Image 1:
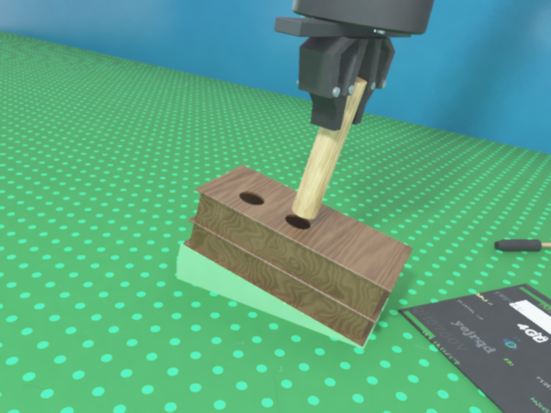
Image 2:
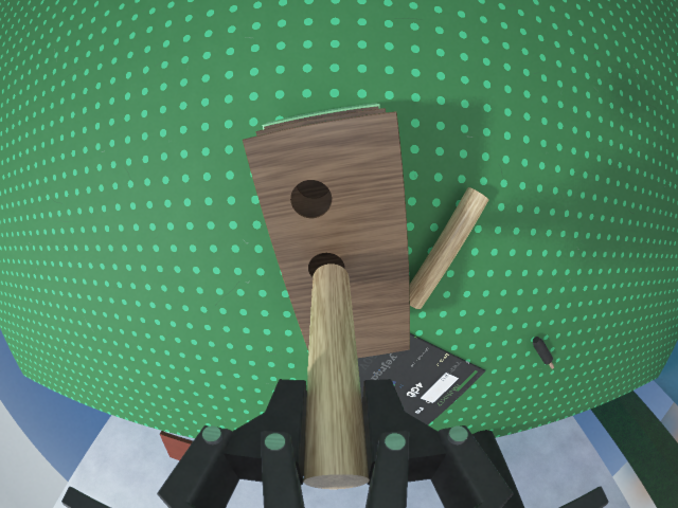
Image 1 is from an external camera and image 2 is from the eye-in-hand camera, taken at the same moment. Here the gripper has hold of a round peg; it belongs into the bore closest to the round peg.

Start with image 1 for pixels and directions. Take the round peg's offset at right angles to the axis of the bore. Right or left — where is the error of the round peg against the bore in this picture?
Right
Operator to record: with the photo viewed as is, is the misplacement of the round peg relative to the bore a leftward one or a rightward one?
Rightward
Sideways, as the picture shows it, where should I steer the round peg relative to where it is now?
Further left
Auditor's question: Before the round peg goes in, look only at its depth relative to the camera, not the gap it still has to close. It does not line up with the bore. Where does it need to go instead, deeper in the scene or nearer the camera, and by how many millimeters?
Nearer the camera, 1.5 mm
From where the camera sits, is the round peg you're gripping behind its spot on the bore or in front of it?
Behind
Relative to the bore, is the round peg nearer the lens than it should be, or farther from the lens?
Farther
